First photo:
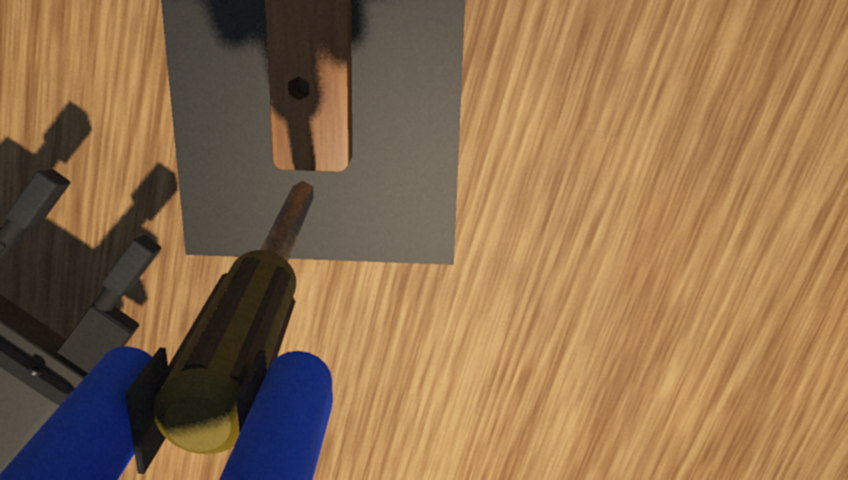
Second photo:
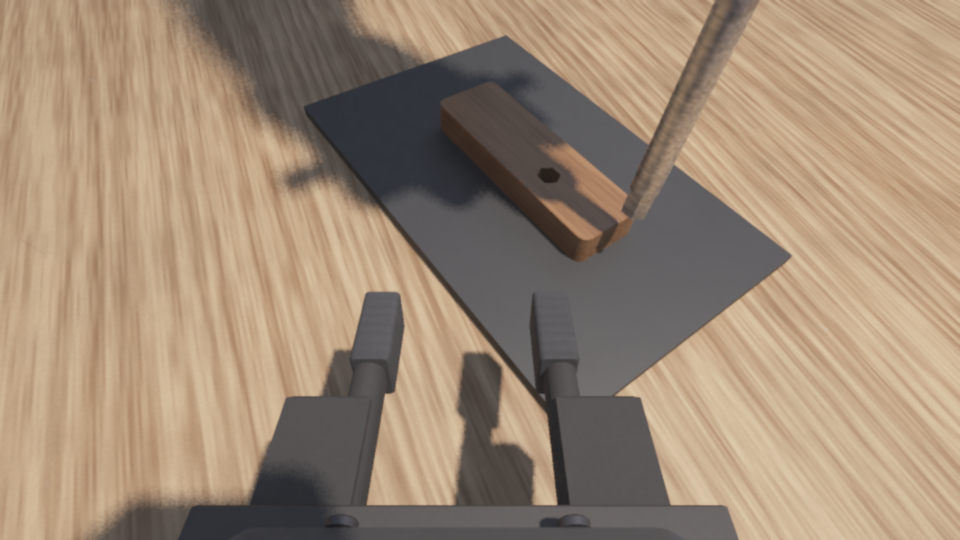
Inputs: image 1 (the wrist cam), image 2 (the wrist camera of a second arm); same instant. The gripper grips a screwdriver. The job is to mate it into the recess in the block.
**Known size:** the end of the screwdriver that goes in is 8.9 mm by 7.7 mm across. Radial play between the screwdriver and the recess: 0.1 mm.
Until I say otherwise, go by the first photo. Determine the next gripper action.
Tilt the screwdriver's rear end 2.9 degrees left, pivoting on its leading end. Move the screwdriver 1.8 mm left and 36.4 mm toward the top of the picture. Then push it straight in.
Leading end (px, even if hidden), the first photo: [303, 191]
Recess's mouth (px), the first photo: [298, 88]
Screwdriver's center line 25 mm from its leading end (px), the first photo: [293, 213]
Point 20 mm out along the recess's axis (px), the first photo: [287, 98]
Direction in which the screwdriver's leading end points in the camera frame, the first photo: [-0.02, -0.36, 0.93]
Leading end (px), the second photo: [633, 211]
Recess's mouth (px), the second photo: [548, 175]
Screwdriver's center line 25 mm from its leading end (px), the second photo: [662, 151]
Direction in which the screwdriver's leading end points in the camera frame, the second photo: [-0.10, 0.60, 0.79]
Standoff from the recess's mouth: 11.6 mm
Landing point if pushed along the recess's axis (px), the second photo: [623, 234]
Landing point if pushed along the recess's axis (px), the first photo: [309, 182]

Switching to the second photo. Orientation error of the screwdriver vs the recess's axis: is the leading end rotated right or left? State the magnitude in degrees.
1.8 degrees left
